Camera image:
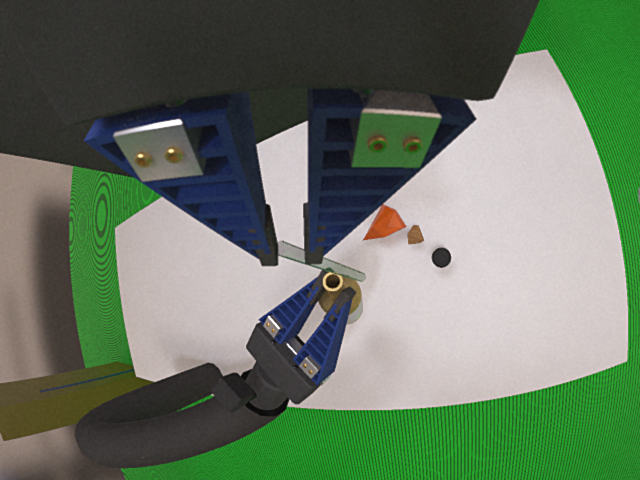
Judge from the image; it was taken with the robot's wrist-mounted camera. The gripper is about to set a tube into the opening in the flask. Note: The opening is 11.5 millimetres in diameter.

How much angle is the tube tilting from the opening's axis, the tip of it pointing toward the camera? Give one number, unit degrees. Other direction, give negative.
-1

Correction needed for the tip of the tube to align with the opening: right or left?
left

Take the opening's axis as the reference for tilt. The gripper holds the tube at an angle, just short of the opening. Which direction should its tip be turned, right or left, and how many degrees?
Left, 21 degrees

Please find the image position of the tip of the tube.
(361, 277)

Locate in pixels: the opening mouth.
(332, 281)

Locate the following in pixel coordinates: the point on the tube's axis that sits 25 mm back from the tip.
(347, 272)

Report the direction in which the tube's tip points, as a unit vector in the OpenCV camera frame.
[0.50, 0.24, 0.83]

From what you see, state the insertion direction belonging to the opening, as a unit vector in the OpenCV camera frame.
[0.17, 0.40, 0.90]

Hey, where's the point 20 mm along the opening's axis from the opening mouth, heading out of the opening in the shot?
(329, 273)

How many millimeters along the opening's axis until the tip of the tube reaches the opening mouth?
Hard to tell at this size: roughly 0 to 13 mm. A closer look would help.

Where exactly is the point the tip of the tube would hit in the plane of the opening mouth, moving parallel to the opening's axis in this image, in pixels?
(361, 277)
